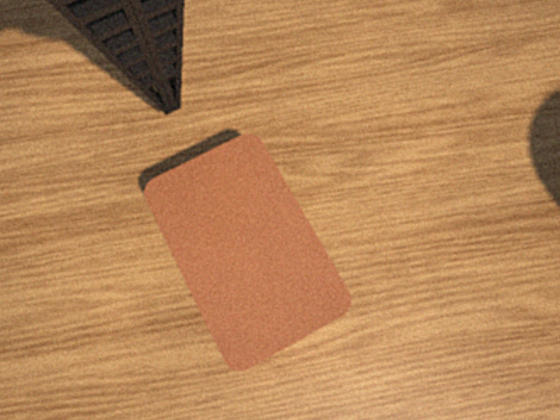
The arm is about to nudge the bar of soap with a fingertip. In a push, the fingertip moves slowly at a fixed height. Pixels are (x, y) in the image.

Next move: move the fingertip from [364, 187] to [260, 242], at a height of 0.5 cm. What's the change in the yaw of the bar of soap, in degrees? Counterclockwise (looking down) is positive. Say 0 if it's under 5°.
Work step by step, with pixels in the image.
In the image, it goes mostly left.
The center of mass is at [245, 248].
The push's line passes through the center of mass.
Pushing left, through the center of mass, slides it with almost no turn.
Answer: 0
